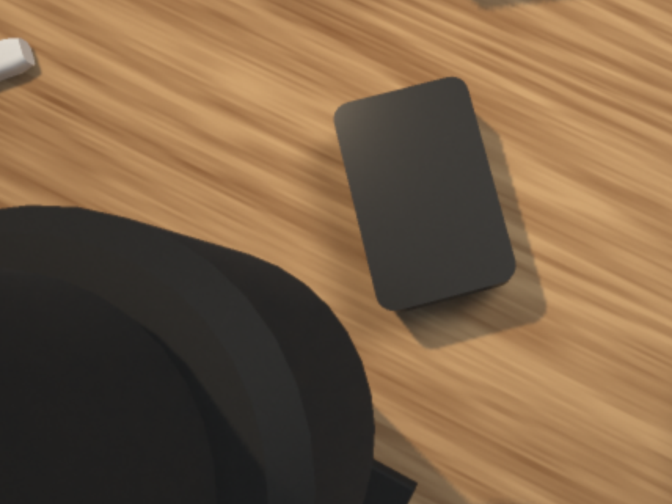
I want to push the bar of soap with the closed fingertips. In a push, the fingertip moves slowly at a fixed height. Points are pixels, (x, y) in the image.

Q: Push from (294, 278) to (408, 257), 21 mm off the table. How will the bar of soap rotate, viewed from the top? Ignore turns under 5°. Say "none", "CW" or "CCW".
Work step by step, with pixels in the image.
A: In the image, it goes mostly right.
The center of mass is at (426, 197). Projected to the push's height, it's at (424, 193).
The push's line passes below the center of mass.
Pushing right, below the center of mass, turns it counterclockwise.
Answer: CCW
